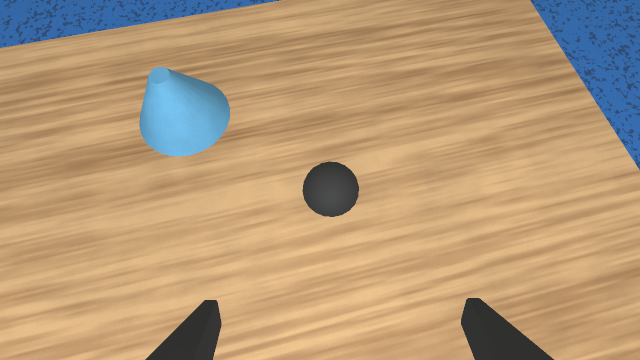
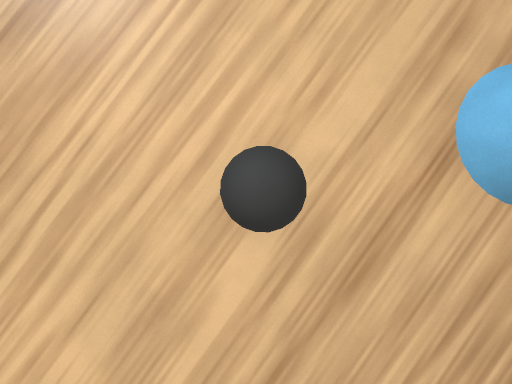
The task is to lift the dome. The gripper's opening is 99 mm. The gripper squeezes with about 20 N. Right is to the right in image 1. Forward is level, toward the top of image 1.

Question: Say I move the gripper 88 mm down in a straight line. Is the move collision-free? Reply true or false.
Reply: true
